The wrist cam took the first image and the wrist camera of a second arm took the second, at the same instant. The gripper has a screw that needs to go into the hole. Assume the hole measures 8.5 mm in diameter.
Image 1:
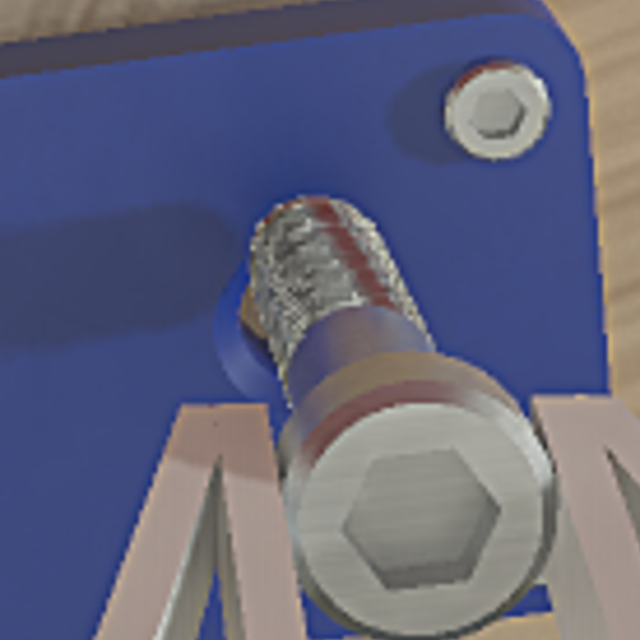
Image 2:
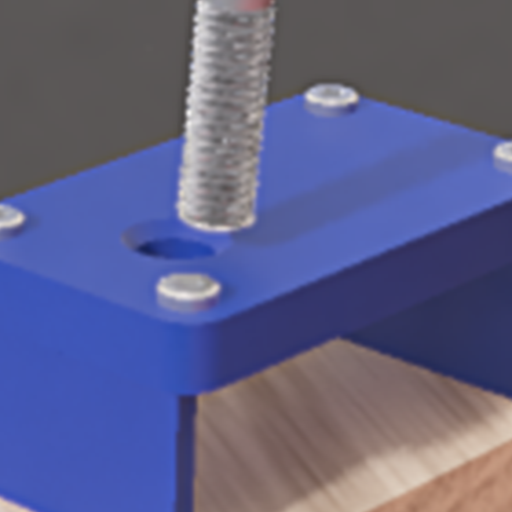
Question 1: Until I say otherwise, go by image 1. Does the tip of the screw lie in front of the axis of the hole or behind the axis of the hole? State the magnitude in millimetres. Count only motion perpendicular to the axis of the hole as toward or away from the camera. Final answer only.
in front, 5 mm
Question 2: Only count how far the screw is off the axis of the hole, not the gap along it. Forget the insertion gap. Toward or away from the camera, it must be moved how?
Away from the camera
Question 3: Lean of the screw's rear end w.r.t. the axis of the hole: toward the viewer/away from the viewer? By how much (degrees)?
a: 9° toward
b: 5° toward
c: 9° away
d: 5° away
b
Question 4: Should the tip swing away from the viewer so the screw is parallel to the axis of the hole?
no
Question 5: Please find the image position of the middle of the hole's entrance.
(312, 325)
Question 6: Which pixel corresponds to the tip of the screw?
(314, 260)
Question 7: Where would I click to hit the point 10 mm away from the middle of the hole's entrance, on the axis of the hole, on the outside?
(331, 387)
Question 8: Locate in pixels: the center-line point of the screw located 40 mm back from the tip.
(403, 475)
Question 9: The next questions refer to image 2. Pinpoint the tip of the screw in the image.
(215, 217)
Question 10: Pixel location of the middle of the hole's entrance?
(176, 238)
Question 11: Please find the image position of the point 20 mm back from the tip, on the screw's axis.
(233, 35)
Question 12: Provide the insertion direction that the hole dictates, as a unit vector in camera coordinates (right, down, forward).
[-0.01, 0.91, 0.42]
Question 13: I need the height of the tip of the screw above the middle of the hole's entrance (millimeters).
4 mm
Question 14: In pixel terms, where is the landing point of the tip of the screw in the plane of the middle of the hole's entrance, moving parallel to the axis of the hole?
(214, 253)
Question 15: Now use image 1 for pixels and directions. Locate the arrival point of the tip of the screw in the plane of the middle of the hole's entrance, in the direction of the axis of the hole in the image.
(307, 238)
